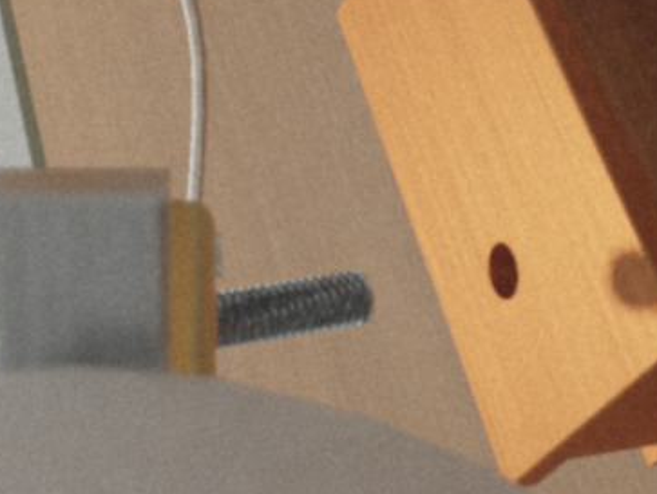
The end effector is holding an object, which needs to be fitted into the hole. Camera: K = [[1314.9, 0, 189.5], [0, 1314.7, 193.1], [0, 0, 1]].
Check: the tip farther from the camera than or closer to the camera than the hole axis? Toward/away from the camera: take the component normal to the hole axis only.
closer
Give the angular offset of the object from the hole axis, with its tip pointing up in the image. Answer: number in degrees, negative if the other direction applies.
3
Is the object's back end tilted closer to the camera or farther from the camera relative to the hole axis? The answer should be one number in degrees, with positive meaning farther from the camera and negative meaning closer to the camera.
1
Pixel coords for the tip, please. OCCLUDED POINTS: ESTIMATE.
(363, 297)
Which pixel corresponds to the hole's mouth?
(503, 271)
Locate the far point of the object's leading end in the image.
(352, 298)
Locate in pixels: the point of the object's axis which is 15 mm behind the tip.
(261, 313)
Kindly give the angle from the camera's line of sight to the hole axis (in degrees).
60
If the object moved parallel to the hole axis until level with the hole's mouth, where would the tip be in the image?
(521, 279)
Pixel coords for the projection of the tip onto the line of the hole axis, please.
(348, 288)
